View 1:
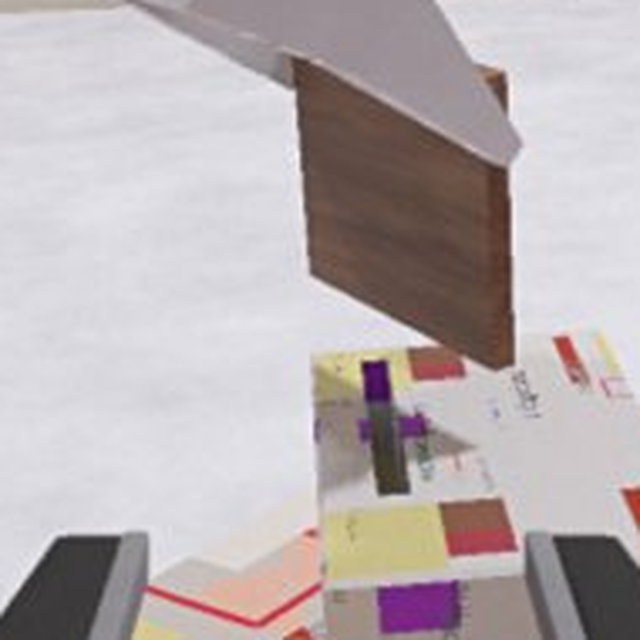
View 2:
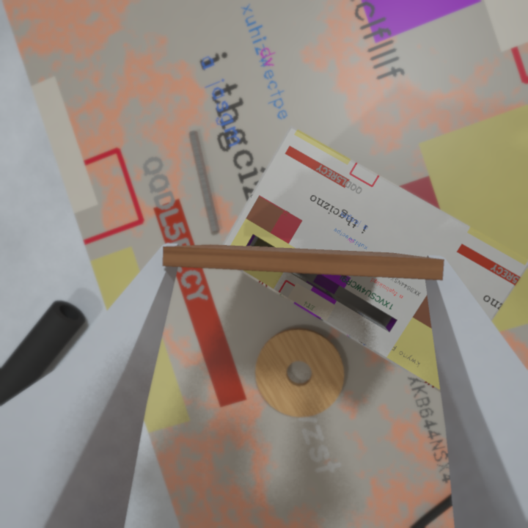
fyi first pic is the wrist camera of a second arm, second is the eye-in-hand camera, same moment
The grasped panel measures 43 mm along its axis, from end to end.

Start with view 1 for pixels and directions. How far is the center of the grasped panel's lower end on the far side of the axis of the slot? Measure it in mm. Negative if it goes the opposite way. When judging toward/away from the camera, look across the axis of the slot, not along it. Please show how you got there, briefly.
Leading end at [404, 318], slot at [383, 421]
Gap along the axis ≈ 12.7 mm
Pushed straight in, it lands at [409, 394]
Its miss has a component of 25.0 px away from the camera
Scale that way ≈ 2.38 px/mm
Offset = 25.0 / 2.38 = 10.5 mm
=> 10.5
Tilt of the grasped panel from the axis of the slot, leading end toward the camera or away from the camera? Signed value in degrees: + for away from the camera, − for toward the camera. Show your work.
If it were straight, the grasped panel would be seen about 71° from end-on
It's seen about 69° from end-on
Its tail end leans 71 - 69 = 2° toward the camera, so its leading end points away from the camera
=> 2
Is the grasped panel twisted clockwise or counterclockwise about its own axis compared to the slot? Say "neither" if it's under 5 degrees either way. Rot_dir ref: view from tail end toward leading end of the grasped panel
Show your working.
Across its leading end, its midline runs from [393, 321] to [415, 315]
Matched to the slot, that would run from [391, 319] to [417, 317]
So it's rolled about 28° counterclockwise
=> counterclockwise
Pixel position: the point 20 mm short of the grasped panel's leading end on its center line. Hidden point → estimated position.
[397, 194]
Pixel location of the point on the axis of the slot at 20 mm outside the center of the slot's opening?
[374, 296]
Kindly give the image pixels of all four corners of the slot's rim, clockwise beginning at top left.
[359, 361], [388, 358], [412, 494], [377, 496]
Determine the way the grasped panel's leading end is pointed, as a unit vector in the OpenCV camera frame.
[0.07, 0.91, 0.40]
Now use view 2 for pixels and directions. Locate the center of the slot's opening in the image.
[320, 282]
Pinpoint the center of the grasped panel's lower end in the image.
[299, 255]
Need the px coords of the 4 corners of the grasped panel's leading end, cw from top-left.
[210, 244], [392, 252], [391, 266], [210, 257]
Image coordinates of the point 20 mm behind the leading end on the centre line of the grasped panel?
[299, 257]
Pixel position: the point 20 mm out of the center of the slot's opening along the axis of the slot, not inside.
[321, 289]
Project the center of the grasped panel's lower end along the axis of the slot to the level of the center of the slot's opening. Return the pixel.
[300, 254]
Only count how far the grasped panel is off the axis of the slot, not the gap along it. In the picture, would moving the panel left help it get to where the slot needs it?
No
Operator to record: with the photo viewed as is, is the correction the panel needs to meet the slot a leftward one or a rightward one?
Rightward
